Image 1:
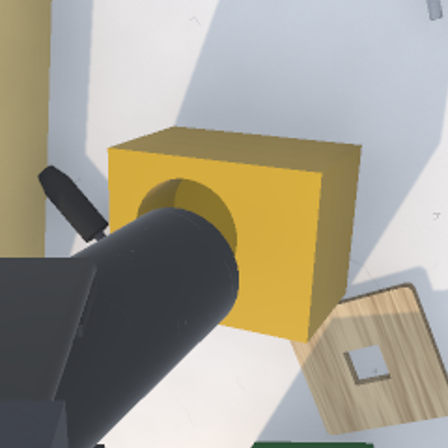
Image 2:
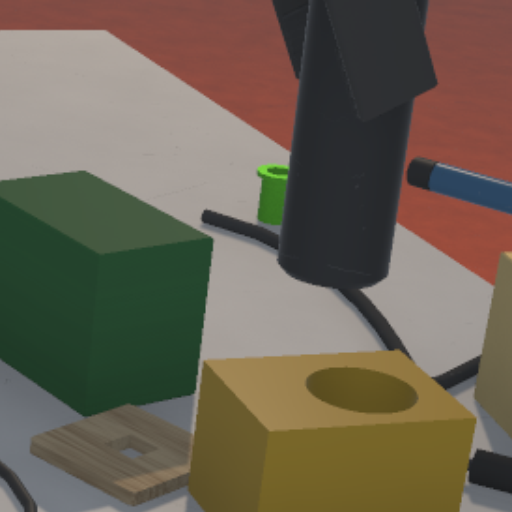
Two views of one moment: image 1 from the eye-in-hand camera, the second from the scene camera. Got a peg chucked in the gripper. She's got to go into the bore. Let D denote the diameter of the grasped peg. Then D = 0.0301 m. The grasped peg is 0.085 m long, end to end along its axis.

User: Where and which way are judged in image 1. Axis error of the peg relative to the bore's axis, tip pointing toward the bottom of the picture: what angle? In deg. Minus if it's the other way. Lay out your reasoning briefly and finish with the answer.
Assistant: Tip at (182, 268)
30 mm back along its center line: (114, 320)
If it were straight, that would be at (114, 315)
The difference has a component of 5.2 px toward the bottom of the picture
At about 4.65 px/mm, that's 5.2 / 4.65 = 1.1 mm
Its tail end leans asin(1.1 / 30) = 2° that way, so its tip points toward the top of the picture
Answer: -2

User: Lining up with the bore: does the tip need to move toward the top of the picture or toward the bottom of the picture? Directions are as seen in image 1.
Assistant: down
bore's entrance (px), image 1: (184, 234)
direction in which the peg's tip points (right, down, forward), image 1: [0.44, -0.37, 0.81]
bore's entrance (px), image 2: (361, 389)
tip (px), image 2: (331, 273)
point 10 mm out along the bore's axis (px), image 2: (366, 357)
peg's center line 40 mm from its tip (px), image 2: (351, 126)
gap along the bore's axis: 37.6 mm
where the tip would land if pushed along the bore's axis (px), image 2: (312, 400)
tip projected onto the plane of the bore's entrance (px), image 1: (243, 225)

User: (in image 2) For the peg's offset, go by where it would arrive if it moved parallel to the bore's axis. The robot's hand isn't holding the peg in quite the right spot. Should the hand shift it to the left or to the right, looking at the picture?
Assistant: It should shift it to the right.

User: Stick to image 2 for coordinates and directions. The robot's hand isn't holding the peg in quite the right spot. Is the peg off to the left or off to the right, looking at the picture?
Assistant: It's off to the left.
